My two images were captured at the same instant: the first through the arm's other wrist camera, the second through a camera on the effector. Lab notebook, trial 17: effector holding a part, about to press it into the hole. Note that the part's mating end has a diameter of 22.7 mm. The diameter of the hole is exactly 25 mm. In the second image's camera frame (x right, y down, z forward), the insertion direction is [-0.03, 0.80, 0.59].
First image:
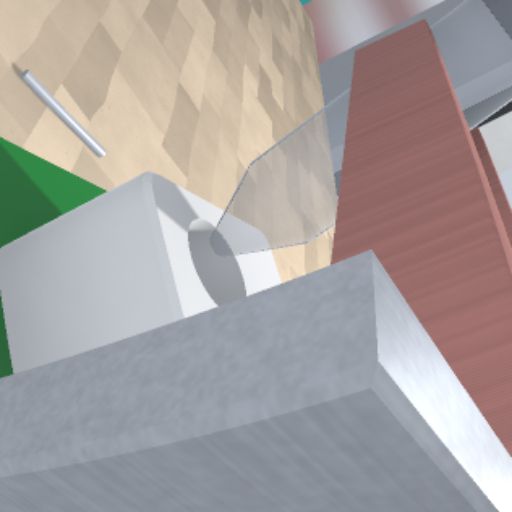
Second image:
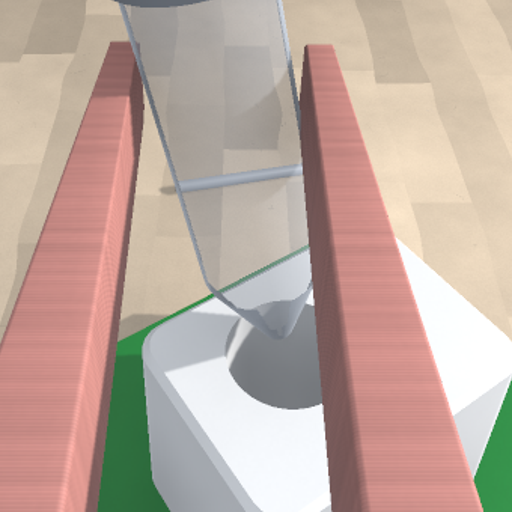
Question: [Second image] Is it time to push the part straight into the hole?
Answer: No. Tilt the part's tail end 11° right, pivoting on its tip. Move the part 2.5 mm right and 4.8 mm toward the camera. Then push it straight in.
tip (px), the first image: (217, 247)
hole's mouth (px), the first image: (218, 266)
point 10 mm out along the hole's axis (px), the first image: (254, 250)
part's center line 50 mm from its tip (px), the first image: (384, 126)
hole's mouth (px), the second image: (289, 351)
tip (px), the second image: (278, 327)
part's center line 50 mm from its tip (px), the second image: (233, 137)
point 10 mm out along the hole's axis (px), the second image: (292, 318)
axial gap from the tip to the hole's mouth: 0.7 mm
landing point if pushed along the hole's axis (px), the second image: (278, 330)
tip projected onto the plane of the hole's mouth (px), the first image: (215, 248)

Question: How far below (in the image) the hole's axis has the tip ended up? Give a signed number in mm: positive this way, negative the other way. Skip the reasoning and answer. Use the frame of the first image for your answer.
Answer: -4.3
